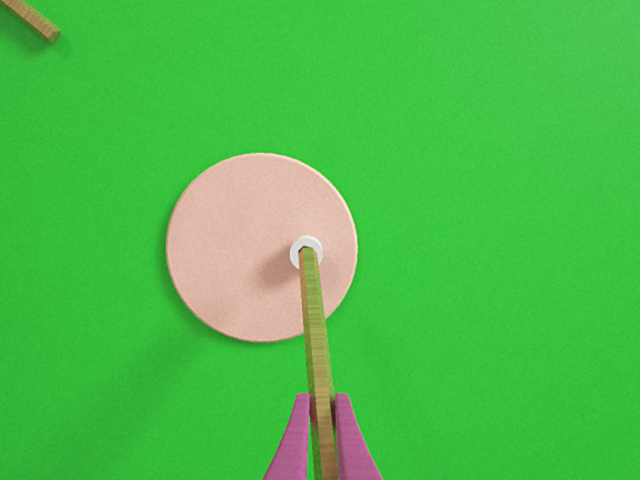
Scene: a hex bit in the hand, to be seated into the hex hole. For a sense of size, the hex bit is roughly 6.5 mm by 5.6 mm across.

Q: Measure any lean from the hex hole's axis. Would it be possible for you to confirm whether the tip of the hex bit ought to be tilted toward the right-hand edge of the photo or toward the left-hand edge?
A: It ought to be tilted toward the right-hand edge.

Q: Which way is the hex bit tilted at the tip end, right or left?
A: Left

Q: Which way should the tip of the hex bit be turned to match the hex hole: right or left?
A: Right

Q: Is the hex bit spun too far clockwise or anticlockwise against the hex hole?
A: anticlockwise

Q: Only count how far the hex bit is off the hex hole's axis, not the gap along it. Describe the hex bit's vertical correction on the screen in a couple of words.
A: Move it down

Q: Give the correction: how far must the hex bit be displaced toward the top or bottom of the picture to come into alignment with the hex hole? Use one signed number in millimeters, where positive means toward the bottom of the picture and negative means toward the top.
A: +2 mm

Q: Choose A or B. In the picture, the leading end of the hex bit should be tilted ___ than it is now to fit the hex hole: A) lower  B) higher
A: A

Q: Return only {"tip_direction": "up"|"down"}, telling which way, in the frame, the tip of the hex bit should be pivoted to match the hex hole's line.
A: {"tip_direction": "down"}

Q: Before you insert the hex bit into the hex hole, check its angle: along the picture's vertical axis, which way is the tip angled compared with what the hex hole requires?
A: Up
